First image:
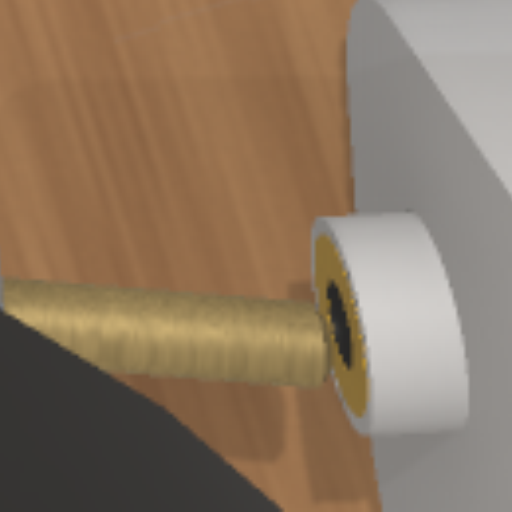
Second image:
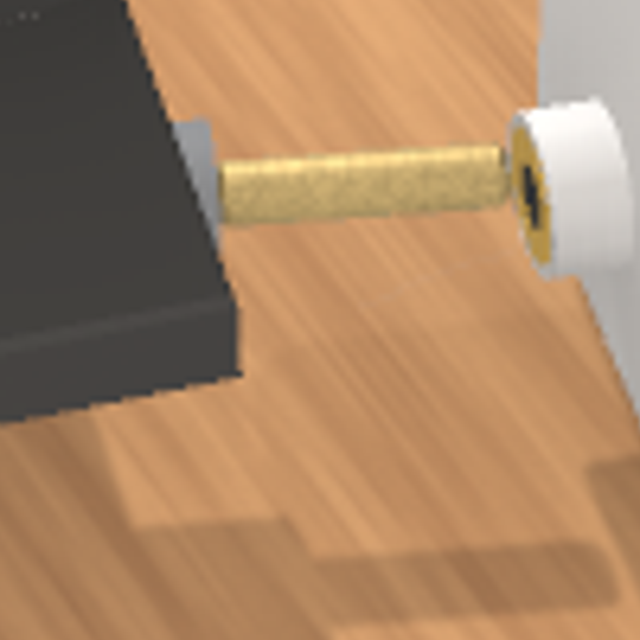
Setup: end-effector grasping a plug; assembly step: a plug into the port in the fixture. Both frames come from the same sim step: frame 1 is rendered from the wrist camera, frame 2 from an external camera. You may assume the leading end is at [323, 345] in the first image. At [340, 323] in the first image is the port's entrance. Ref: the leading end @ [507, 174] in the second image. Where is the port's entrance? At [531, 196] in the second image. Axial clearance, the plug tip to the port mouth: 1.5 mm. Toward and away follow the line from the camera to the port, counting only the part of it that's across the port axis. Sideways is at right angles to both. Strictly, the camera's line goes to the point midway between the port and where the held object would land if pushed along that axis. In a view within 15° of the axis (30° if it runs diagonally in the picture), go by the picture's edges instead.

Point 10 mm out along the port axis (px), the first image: [156, 333]
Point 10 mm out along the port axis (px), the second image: [372, 223]
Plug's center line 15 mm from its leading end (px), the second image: [261, 191]
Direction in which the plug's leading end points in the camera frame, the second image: [1.00, -0.07, 0.02]
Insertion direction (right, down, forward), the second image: [0.98, -0.15, 0.13]
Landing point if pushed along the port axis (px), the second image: [531, 170]
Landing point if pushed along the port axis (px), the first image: [351, 344]

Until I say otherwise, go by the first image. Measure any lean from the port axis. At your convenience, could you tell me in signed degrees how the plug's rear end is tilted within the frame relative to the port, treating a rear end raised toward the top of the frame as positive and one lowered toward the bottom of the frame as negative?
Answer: +6°

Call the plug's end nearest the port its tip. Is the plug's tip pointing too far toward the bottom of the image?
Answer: Yes

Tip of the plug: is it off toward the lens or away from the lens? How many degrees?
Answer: Away from the lens, 5°

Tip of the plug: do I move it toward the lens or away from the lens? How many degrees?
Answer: Toward the lens, 5°

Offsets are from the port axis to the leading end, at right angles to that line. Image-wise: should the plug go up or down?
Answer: Up

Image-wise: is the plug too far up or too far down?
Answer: Too far down

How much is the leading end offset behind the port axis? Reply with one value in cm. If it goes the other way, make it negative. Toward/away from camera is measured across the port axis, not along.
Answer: -0.17

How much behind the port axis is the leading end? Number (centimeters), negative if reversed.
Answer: -0.17

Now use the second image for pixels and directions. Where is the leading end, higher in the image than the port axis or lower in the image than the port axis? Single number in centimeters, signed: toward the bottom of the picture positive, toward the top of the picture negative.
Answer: -0.15
